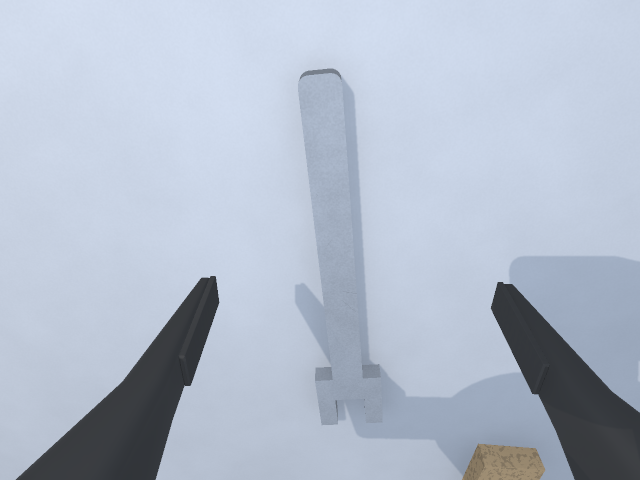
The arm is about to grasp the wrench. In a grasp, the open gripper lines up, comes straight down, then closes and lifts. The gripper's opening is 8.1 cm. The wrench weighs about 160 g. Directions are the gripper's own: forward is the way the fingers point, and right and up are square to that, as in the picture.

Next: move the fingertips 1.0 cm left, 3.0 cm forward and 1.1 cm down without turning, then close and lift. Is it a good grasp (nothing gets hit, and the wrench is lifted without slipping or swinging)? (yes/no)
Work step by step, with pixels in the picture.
Open fingertips: (213, 262) and (434, 266)
Their height above the table: 1.3 cm
Way in: clear.
Between the pads: nothing. They close 0.5 cm short of it.
Answer: no
